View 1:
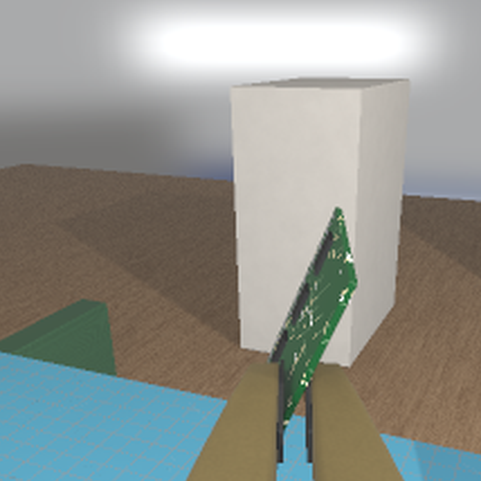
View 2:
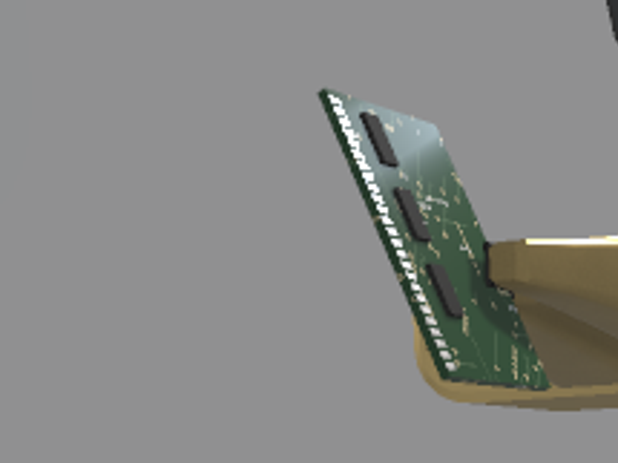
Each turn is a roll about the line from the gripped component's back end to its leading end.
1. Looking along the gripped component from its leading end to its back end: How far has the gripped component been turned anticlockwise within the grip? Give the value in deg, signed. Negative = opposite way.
+22

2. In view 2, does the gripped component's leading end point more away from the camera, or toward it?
Toward

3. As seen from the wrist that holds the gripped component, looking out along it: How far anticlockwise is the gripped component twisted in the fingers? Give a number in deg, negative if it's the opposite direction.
-22
